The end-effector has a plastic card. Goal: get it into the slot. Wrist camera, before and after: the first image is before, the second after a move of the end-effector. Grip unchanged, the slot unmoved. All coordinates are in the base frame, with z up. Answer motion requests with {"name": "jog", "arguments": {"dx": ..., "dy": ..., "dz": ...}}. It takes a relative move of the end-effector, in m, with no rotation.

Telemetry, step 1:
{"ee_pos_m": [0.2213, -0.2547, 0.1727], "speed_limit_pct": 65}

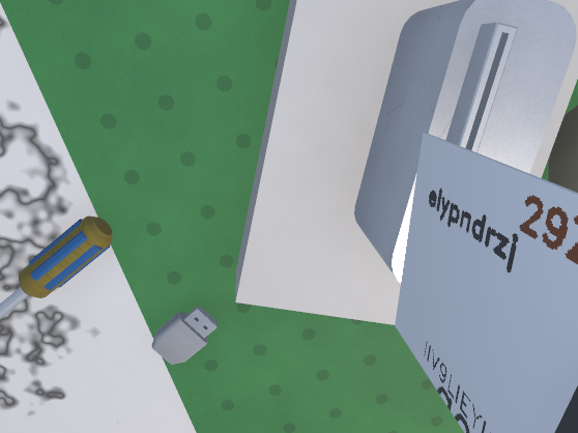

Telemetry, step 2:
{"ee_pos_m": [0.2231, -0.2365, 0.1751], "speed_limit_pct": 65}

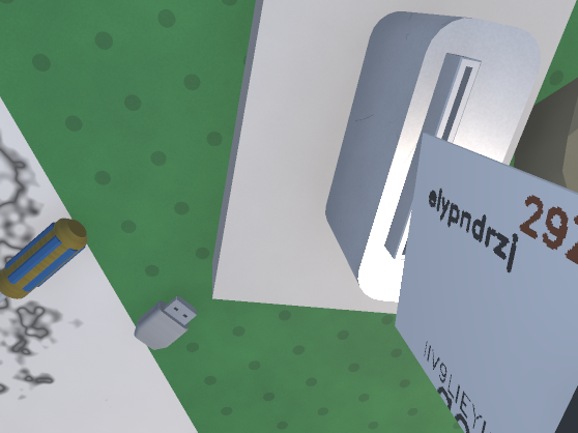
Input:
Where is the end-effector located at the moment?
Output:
[0.2231, -0.2365, 0.1751]
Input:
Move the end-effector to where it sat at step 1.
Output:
{"name": "jog", "arguments": {"dx": -0.0018, "dy": -0.0182, "dz": -0.0024}}
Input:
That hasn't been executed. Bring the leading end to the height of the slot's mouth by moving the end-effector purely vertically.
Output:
{"name": "jog", "arguments": {"dx": 0.0000, "dy": 0.0000, "dz": -0.0103}}
